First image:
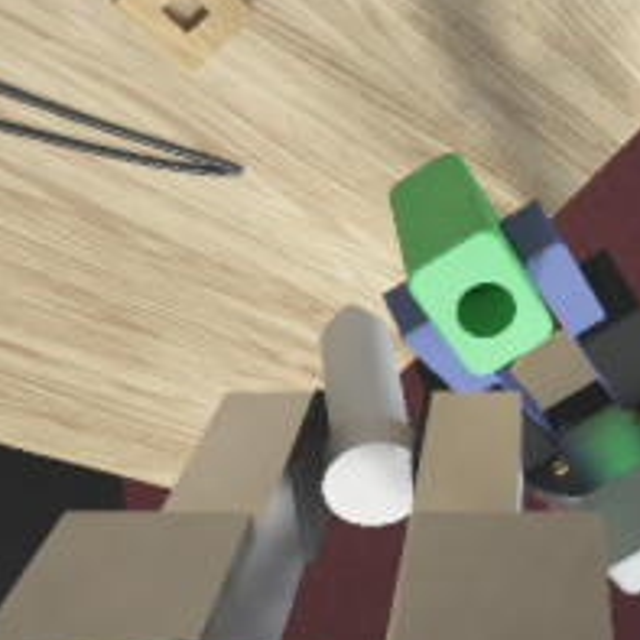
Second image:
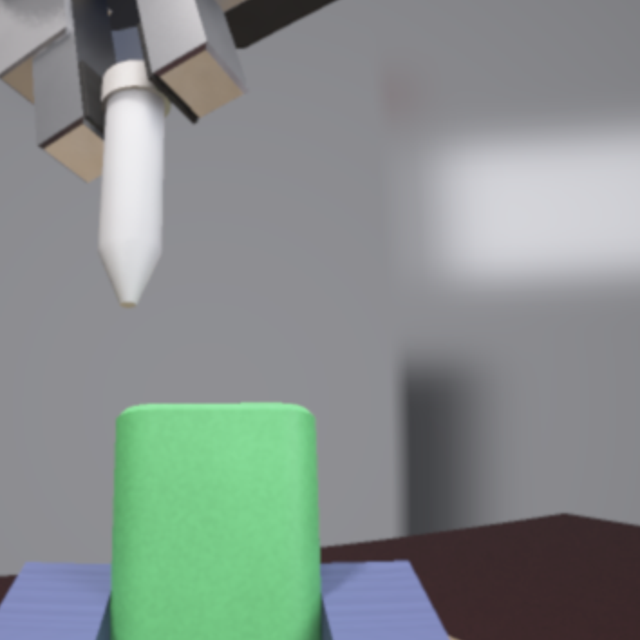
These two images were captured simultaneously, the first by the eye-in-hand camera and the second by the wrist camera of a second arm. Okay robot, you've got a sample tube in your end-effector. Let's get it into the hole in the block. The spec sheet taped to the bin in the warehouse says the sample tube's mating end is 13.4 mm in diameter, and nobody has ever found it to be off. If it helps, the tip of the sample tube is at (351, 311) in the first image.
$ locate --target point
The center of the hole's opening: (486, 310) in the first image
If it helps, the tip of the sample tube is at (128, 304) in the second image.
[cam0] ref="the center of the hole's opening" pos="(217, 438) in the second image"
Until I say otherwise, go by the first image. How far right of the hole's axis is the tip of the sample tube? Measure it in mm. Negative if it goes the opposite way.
-29.1
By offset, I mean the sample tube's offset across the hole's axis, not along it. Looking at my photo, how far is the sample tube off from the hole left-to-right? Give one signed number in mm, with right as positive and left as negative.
-29.1 mm
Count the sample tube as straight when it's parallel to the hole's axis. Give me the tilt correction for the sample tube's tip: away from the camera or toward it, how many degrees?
Away from the camera, 3.0°
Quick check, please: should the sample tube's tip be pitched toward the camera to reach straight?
No
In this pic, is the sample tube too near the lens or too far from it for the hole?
Too near
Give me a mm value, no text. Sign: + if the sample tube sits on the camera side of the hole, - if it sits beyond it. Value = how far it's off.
25.6
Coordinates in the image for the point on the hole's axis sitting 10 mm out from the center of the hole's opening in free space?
(492, 328)
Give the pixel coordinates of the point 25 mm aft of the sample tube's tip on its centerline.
(361, 375)
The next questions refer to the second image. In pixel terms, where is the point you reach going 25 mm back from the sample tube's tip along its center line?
(131, 198)
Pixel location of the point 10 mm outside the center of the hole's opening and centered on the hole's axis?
(217, 372)
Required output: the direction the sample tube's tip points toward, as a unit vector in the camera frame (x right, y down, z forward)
[0.01, 0.97, -0.26]
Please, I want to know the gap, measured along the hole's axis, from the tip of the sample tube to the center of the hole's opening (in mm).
37.4
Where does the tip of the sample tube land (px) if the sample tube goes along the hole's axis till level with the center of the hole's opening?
(121, 487)
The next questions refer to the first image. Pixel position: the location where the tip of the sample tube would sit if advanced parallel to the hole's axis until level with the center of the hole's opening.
(345, 242)
